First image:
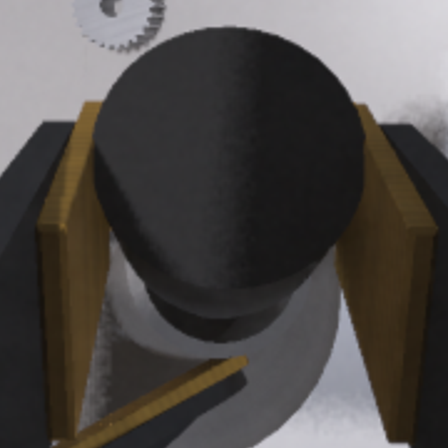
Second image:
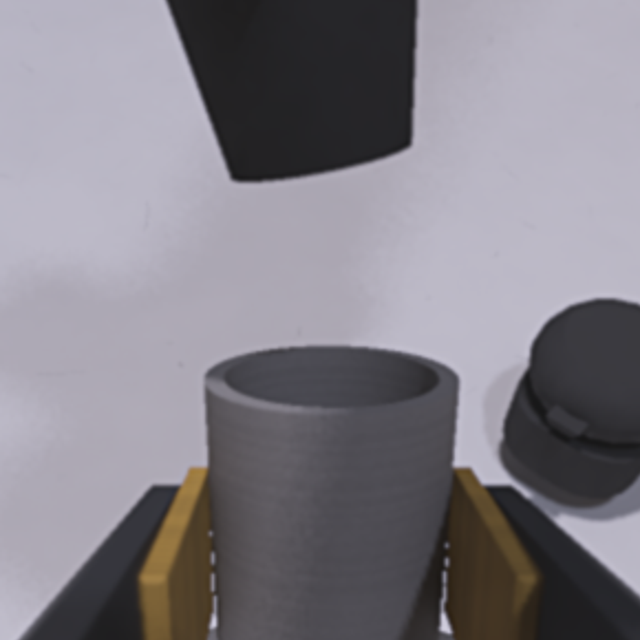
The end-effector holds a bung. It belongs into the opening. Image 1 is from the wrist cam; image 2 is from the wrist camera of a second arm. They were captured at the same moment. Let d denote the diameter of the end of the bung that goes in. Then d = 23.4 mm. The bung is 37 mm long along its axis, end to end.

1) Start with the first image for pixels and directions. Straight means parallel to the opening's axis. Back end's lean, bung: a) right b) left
b
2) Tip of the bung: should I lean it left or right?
Left.
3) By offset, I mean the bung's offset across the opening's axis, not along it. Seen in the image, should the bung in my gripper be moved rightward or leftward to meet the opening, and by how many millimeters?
Rightward, 4.3 mm
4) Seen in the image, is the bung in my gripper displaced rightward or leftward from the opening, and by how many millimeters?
Leftward, 4.3 mm
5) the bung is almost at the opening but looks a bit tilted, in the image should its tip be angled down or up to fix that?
its tip should be angled up.
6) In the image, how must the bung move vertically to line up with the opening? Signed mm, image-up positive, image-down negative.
+0.7 mm
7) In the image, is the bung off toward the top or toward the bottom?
Bottom
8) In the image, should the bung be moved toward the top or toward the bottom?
Top
